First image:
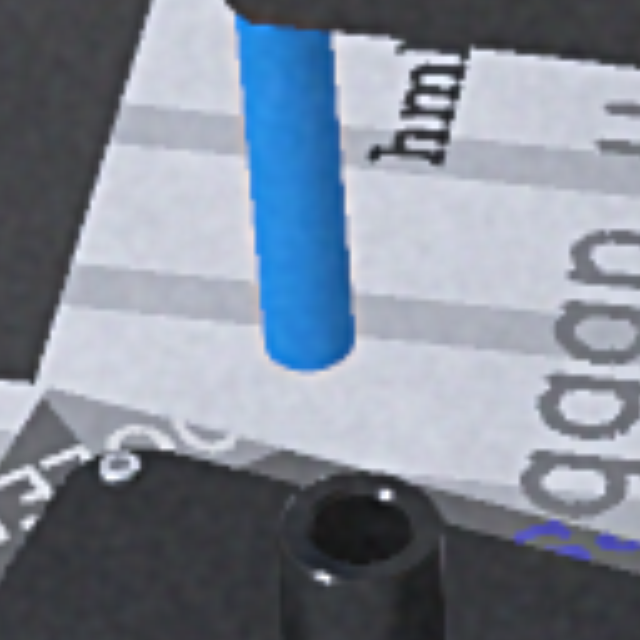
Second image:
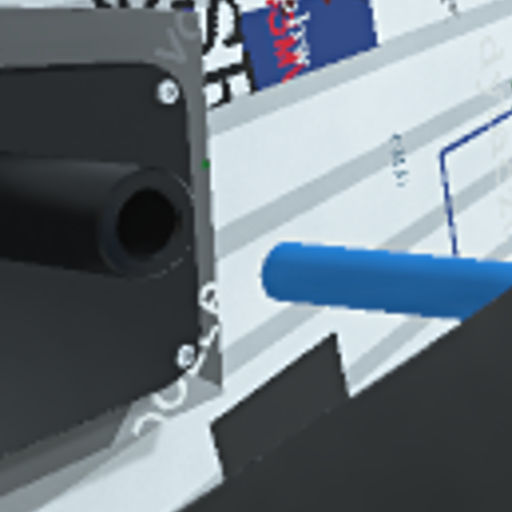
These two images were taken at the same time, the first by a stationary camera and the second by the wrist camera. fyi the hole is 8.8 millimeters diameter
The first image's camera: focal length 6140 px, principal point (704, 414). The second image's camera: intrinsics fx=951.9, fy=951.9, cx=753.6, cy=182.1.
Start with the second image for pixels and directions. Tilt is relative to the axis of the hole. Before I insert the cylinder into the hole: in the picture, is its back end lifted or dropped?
Lifted
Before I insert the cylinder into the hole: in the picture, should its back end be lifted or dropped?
Dropped
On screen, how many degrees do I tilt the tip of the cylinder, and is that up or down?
2°, up
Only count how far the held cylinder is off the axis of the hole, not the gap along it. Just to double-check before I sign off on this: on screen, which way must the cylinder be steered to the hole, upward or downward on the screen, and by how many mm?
Upward, 4 mm
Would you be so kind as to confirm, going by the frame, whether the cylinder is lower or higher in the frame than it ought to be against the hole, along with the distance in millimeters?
Lower, 4 mm
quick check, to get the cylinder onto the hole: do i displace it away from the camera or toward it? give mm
toward the camera, 9 mm
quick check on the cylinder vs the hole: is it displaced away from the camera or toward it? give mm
away from the camera, 9 mm
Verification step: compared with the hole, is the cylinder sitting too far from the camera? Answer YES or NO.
YES
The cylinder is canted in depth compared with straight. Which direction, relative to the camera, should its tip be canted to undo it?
Away from the camera
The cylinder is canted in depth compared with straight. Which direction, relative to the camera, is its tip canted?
Toward the camera
